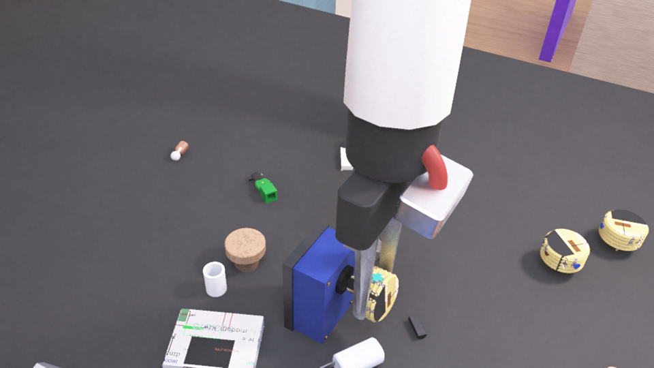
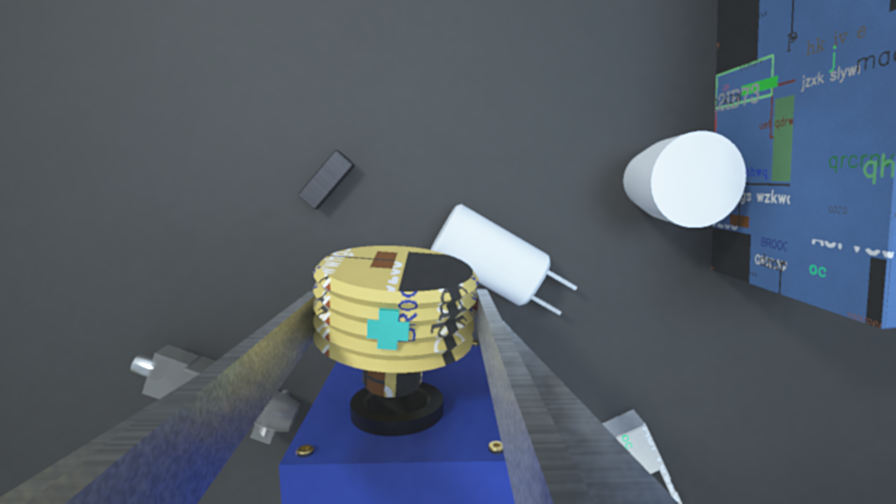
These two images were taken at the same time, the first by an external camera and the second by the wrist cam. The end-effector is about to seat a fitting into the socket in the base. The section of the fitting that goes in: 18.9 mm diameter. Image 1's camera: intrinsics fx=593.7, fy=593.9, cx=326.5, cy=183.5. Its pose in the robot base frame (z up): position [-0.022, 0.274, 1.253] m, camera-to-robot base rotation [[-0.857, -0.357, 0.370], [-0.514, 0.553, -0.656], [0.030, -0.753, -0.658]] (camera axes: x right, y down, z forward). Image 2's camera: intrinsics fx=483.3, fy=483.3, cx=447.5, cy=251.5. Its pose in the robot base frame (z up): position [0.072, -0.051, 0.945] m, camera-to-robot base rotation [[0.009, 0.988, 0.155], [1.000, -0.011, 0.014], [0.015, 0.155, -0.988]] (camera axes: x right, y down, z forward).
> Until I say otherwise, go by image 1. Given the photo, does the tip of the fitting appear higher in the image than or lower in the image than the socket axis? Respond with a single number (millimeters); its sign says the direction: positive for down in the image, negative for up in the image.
-0.5
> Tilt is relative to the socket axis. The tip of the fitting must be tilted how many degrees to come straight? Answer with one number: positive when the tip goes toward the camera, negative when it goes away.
+8°
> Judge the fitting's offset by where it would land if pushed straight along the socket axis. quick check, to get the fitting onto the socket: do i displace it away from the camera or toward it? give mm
toward the camera, 2.1 mm
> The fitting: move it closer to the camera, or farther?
Closer
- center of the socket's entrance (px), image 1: (346, 280)
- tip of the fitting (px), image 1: (352, 282)
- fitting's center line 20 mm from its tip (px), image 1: (369, 290)
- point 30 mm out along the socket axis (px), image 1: (373, 293)
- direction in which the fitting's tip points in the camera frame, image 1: [-0.81, -0.32, 0.50]
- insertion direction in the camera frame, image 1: [-0.86, -0.36, 0.37]
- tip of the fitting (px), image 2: (391, 381)
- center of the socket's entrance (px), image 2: (397, 398)
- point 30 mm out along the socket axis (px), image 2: (394, 308)
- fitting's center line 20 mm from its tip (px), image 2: (395, 324)
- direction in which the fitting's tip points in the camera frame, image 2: [-0.08, 0.96, 0.26]
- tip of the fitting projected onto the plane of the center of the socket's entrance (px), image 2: (392, 397)
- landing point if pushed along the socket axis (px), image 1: (347, 280)
